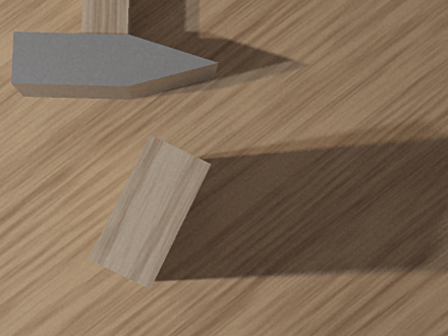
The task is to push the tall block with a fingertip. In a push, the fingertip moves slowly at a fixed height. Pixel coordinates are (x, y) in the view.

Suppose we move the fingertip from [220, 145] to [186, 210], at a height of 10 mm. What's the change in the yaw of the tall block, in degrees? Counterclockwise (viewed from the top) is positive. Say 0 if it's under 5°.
-14
